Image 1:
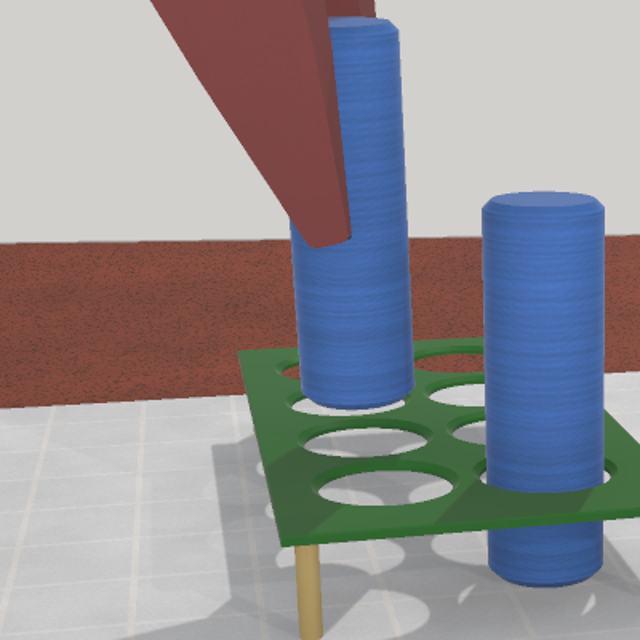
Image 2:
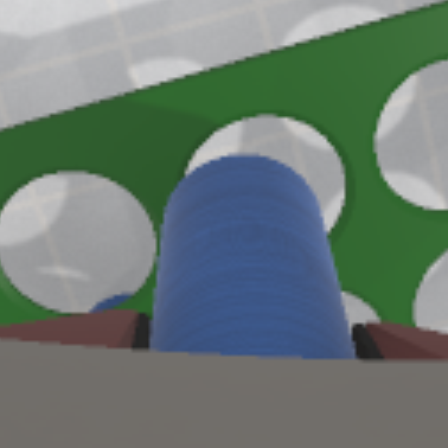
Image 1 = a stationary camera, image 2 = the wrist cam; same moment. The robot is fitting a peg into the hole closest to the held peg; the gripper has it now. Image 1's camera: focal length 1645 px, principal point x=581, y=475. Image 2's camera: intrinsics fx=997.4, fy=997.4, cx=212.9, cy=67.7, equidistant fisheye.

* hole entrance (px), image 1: x=365, y=436
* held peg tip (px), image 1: x=358, y=394
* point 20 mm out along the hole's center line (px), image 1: x=362, y=356
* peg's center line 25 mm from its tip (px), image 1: x=353, y=292
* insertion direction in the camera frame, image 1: [0.00, 0.95, 0.31]
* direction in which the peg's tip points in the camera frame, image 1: [0.01, 0.93, 0.36]
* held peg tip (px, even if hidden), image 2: x=242, y=223
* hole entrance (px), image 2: x=265, y=196
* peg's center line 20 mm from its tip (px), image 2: x=246, y=278
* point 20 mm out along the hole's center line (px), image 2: x=278, y=245
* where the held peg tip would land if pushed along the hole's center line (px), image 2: x=237, y=195
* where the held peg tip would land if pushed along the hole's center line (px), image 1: x=360, y=442

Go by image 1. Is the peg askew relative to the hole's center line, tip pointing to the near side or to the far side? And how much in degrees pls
far side, 3°

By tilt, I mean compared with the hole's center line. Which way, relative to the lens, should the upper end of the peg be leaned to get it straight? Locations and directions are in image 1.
Away from the lens

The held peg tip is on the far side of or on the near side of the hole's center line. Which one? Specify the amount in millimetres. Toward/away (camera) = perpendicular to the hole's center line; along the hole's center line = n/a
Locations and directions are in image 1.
near side, 5.0 mm

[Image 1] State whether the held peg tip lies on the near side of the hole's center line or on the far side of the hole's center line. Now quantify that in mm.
near side, 5.0 mm

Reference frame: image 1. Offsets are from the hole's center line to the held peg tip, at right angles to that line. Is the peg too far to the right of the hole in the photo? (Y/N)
N

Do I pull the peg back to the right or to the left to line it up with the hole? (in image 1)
right

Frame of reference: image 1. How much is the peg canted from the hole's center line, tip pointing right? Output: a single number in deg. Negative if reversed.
+1
